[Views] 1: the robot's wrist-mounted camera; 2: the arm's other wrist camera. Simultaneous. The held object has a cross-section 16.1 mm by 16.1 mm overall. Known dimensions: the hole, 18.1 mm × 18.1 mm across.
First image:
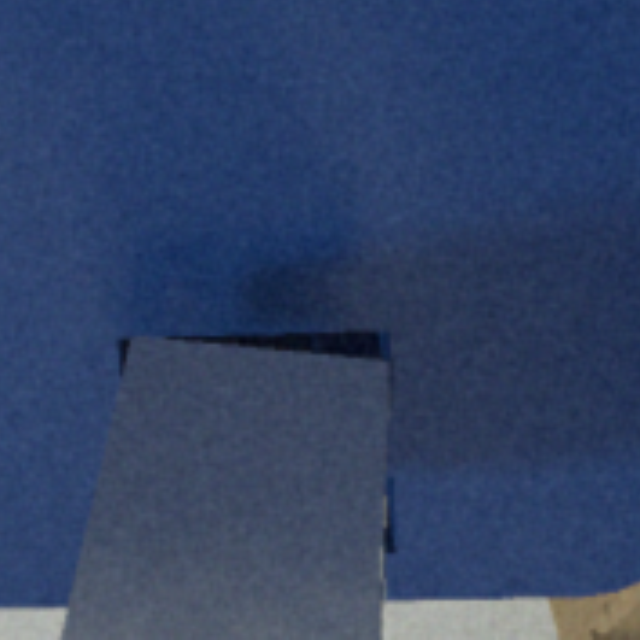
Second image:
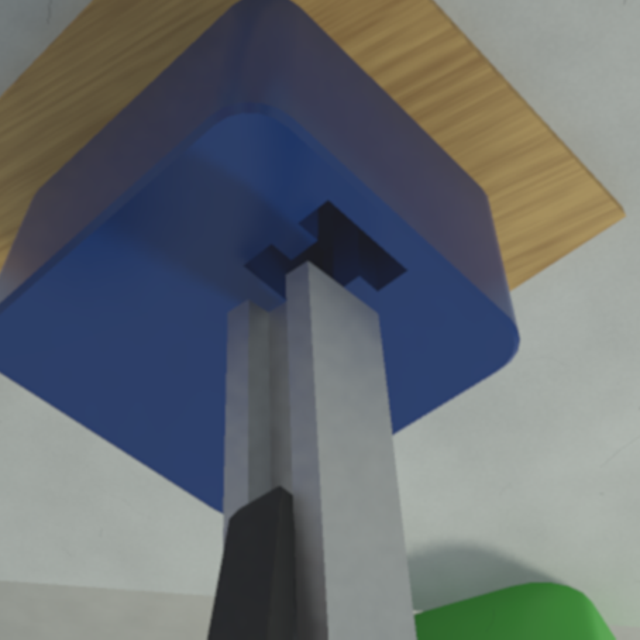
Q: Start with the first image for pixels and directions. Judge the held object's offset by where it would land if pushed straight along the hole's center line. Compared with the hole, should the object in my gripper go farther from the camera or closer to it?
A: It should go farther from the camera.
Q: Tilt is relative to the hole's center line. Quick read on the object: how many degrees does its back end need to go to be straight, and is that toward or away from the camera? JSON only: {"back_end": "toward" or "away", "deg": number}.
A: {"back_end": "away", "deg": 3.9}
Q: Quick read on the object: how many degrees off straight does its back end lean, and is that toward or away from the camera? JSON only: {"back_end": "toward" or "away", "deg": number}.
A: {"back_end": "toward", "deg": 3.9}
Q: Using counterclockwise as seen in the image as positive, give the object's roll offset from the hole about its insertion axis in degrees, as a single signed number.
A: -2.2
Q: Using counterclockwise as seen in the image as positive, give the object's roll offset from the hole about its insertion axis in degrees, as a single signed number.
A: -2.2
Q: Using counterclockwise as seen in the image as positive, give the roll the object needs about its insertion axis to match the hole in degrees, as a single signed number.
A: 2.2
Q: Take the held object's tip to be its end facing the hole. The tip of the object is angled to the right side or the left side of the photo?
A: It is angled to the right side.
